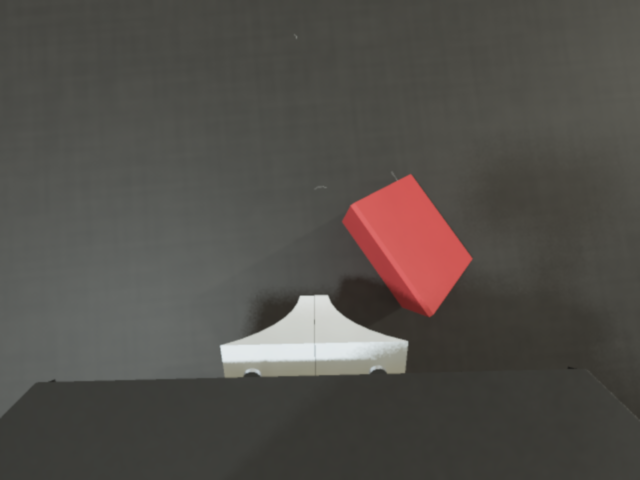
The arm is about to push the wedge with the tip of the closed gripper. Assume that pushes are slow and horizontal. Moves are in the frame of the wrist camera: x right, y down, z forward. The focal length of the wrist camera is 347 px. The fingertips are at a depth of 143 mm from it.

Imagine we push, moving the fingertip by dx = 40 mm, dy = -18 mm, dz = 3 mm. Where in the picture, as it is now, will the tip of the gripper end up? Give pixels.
(410, 265)

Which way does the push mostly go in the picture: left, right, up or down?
right

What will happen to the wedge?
It slides, and turns counterclockwise by about 15° (seen from above).

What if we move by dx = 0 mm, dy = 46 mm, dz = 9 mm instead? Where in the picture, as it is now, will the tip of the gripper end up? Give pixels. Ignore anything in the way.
(314, 412)
